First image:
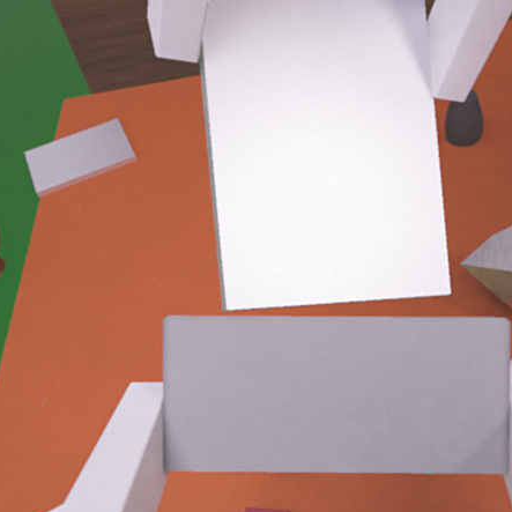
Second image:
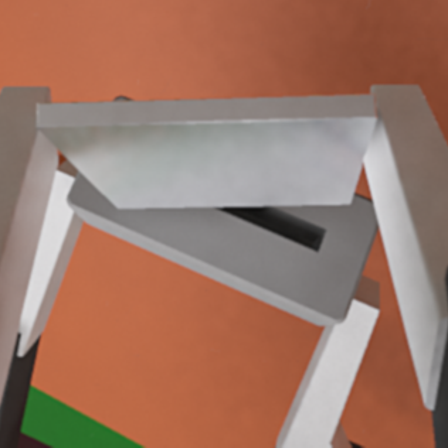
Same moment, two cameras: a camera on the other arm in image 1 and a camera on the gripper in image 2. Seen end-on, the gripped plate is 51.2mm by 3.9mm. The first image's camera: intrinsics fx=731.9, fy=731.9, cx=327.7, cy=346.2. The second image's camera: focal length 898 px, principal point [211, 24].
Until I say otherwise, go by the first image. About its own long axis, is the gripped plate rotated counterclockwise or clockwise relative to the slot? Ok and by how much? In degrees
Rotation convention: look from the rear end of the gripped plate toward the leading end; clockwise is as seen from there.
counterclockwise, 23.3°
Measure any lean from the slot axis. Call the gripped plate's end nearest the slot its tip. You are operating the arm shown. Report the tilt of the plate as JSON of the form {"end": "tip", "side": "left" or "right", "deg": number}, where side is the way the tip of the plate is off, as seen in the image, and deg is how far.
{"end": "tip", "side": "right", "deg": 5.5}
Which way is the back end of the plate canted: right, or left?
It's canted left.
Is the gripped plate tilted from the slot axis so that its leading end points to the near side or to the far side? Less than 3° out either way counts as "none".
none
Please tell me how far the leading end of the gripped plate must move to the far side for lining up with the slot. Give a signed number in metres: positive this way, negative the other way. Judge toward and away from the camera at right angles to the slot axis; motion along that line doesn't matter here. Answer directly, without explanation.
-0.0005
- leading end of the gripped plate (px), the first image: [342, 302]
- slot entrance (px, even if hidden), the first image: [320, 317]
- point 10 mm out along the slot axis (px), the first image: [321, 270]
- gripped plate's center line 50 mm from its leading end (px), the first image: [321, 67]
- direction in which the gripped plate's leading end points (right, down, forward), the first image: [0.09, 1.00, 0.01]
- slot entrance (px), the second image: [212, 194]
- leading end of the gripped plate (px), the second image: [232, 197]
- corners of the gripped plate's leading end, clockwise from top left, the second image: [118, 191], [349, 187], [350, 204], [118, 208]
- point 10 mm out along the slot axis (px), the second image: [213, 187]
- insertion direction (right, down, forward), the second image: [0.00, 0.33, 0.94]
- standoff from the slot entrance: 0.0033 m
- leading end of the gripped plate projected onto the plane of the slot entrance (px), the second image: [232, 200]
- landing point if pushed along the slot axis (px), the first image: [342, 318]
